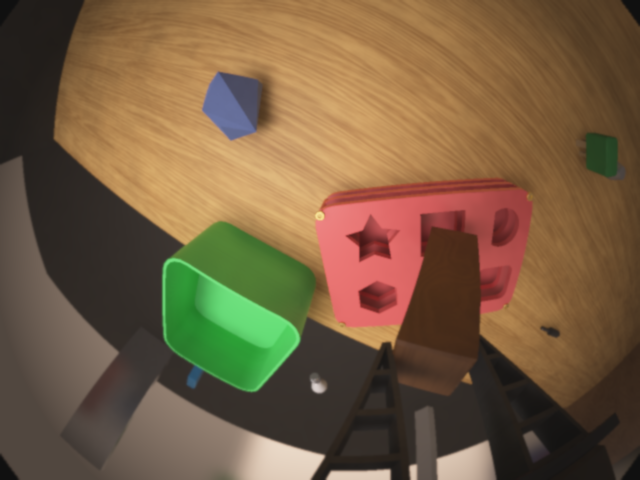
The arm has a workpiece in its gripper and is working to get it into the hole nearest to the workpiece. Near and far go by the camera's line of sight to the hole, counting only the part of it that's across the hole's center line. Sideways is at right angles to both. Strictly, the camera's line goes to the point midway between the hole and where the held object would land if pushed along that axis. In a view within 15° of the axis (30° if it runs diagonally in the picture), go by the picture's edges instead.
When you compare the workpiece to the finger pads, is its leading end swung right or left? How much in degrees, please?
Right, 25°
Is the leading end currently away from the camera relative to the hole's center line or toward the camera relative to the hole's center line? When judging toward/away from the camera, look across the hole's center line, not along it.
Away
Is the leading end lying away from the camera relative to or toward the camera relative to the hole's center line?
Away
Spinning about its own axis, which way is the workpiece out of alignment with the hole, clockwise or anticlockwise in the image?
It's out clockwise.
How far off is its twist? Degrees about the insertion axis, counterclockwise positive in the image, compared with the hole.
-7
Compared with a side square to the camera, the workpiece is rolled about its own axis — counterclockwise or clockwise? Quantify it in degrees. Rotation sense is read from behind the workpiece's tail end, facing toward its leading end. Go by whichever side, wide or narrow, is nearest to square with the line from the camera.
Clockwise, 6°
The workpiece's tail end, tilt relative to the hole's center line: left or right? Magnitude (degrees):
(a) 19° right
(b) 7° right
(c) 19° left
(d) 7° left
c
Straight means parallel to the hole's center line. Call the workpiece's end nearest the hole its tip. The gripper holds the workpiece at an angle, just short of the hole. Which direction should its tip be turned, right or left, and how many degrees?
Left, 19 degrees
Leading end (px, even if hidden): (450, 250)
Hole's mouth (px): (443, 234)
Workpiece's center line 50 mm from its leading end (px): (443, 302)
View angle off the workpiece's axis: 31°
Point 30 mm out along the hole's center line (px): (456, 255)
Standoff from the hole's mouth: 20.0 mm
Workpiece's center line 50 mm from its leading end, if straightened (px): (477, 299)
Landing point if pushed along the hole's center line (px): (442, 236)
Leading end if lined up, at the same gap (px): (451, 247)
